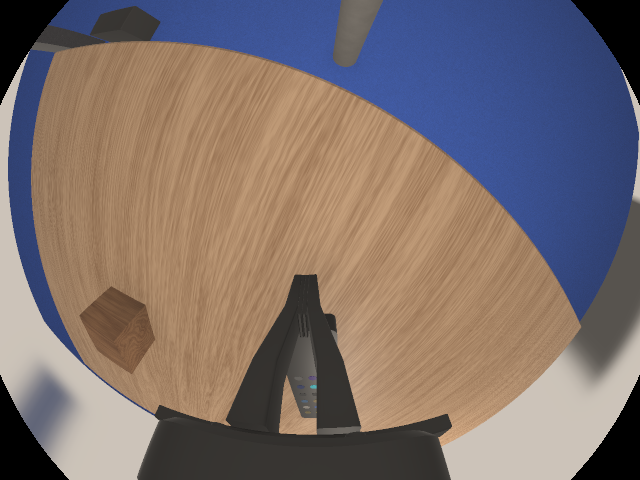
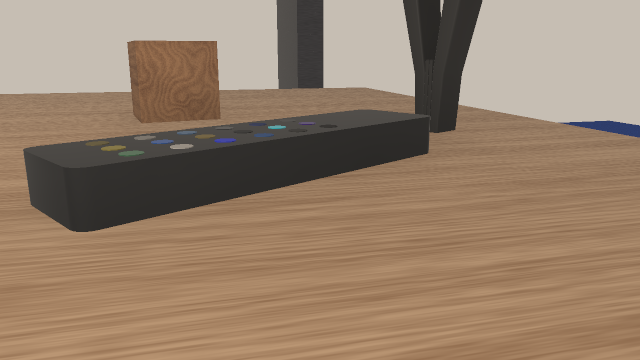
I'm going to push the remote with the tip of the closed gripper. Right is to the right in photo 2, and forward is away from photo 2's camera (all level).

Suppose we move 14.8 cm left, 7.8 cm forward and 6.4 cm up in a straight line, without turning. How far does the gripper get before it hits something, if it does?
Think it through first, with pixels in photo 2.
Path of the gripper's tip: (435, 130) to (183, 14)
Height above the table: 0.6 cm to 6.9 cm
Nothing is in the way.
Answer: All the way
